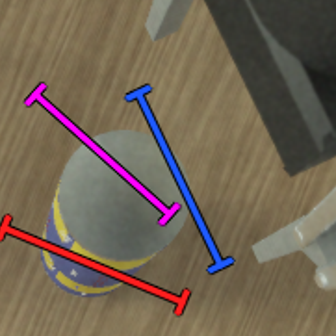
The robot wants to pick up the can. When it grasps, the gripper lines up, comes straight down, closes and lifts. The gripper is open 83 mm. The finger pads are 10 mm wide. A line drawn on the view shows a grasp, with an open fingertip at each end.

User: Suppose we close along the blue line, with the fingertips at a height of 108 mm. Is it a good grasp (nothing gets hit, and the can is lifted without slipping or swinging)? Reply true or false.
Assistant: false
